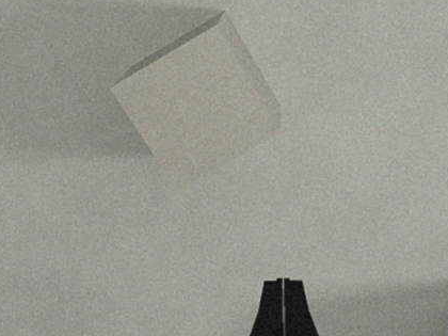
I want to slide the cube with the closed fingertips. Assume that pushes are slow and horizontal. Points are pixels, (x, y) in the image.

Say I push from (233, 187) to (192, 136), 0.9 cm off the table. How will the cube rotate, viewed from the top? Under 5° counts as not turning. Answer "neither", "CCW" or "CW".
CW
